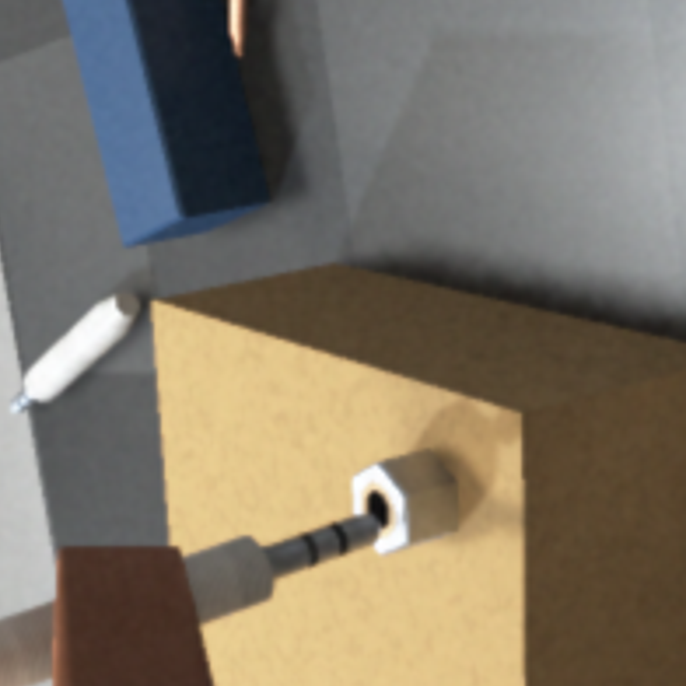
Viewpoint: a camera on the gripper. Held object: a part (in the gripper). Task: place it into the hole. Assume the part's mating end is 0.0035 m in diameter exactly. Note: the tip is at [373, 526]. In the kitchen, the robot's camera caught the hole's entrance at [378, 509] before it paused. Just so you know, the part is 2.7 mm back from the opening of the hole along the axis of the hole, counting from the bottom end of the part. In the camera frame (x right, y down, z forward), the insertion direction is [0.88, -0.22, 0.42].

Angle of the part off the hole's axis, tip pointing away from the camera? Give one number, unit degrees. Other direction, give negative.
-4.0
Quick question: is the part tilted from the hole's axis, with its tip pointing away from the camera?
no
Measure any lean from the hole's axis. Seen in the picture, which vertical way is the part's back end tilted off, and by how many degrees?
Down, 3.0°
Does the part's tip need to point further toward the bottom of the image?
Yes
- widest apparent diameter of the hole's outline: 41 px
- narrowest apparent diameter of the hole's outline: 23 px
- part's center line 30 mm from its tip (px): [110, 619]
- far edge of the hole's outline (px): [367, 512]
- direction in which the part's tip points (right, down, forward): [0.89, -0.28, 0.36]
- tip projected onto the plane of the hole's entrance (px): [395, 520]
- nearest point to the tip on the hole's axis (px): [357, 515]
